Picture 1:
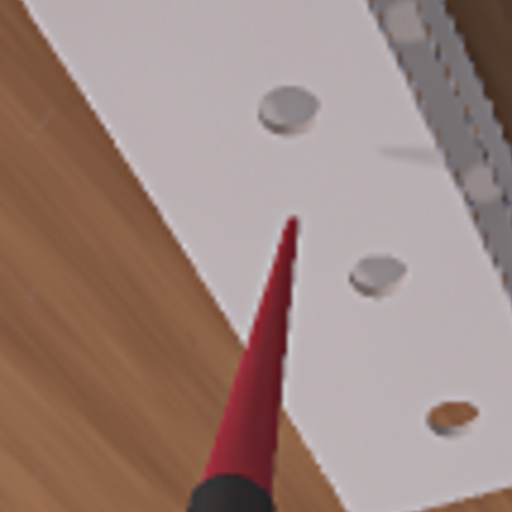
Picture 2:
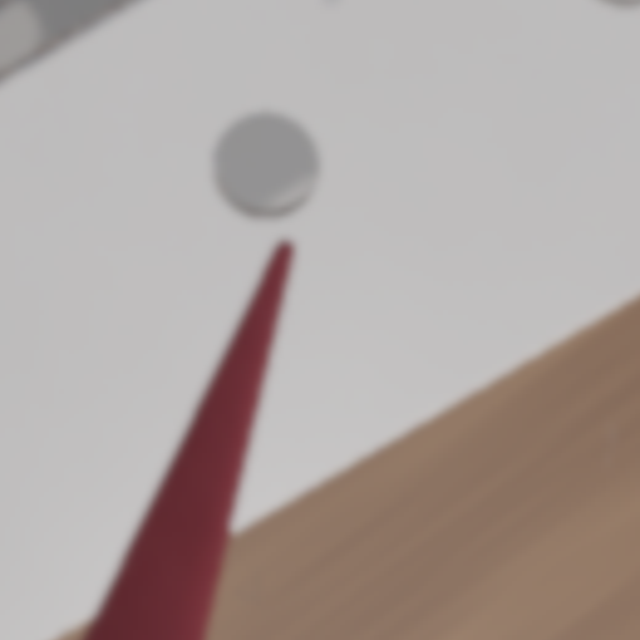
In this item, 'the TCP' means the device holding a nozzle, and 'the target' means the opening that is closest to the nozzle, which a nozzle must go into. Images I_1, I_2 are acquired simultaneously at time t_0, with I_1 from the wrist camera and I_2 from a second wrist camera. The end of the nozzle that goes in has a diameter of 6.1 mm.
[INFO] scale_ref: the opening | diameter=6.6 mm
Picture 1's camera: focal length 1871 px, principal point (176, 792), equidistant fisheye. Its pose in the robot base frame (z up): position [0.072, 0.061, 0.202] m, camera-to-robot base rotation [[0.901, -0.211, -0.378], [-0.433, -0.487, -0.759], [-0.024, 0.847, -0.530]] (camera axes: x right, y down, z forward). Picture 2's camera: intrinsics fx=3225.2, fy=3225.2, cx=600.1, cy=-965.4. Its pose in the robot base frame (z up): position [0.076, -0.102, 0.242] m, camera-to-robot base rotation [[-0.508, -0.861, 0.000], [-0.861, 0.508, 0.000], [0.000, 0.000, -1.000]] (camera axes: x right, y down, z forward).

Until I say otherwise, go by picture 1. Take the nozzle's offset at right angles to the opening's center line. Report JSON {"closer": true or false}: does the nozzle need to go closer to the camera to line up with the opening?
{"closer": true}

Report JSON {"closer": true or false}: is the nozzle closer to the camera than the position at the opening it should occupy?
{"closer": false}

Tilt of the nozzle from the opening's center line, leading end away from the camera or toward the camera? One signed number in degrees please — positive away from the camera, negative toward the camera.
6.3

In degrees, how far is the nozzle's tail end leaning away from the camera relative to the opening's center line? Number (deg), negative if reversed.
-6.3
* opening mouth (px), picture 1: (289, 111)
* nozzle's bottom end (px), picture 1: (293, 221)
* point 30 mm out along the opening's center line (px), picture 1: (295, 306)
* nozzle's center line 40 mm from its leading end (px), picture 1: (236, 490)
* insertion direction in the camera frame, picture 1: [0.02, -0.85, 0.53]
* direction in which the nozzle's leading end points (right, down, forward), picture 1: [0.16, -0.78, 0.61]
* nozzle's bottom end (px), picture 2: (285, 249)
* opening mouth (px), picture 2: (265, 165)
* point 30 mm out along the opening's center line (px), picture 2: (205, 369)
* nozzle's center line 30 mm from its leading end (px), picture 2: (167, 579)
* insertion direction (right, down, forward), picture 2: [0.00, 0.00, 1.00]
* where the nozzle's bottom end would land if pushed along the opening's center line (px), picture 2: (308, 158)
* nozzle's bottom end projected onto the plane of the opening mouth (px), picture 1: (290, 131)

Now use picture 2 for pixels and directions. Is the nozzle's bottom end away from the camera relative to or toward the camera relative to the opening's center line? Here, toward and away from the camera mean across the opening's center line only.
toward

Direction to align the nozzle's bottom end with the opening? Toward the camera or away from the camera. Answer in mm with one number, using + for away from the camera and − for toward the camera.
1
